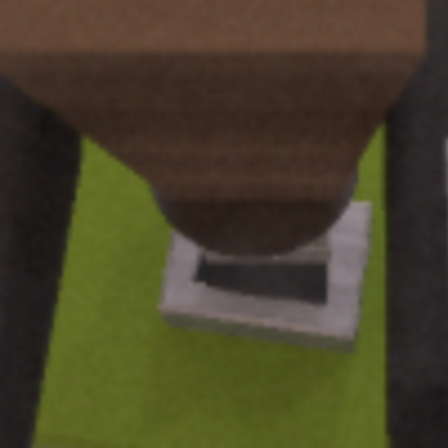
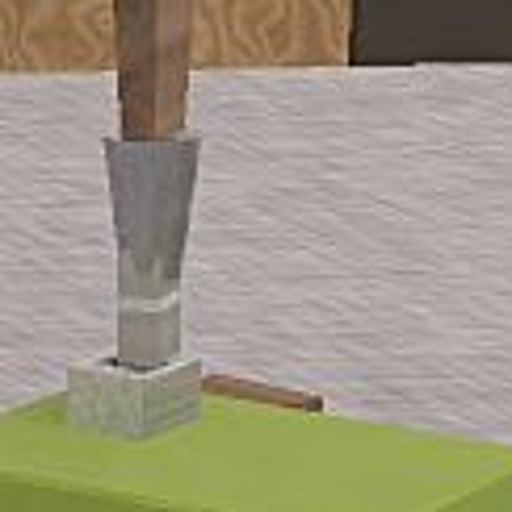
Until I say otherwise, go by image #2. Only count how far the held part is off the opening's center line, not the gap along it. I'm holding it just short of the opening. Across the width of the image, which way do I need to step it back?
To the left.
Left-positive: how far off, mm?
-1 mm
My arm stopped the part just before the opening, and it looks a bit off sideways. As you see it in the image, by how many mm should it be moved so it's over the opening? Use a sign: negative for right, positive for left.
+1 mm
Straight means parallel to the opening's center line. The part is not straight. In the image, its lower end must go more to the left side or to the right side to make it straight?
left
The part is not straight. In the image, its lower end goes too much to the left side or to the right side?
right
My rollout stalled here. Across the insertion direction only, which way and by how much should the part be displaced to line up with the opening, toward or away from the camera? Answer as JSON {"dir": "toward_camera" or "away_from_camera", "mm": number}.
{"dir": "away_from_camera", "mm": 1}
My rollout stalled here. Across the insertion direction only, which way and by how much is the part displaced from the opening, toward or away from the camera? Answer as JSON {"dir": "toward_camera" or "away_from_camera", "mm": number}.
{"dir": "toward_camera", "mm": 1}
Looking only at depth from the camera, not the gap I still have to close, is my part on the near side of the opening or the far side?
It's on the near side.
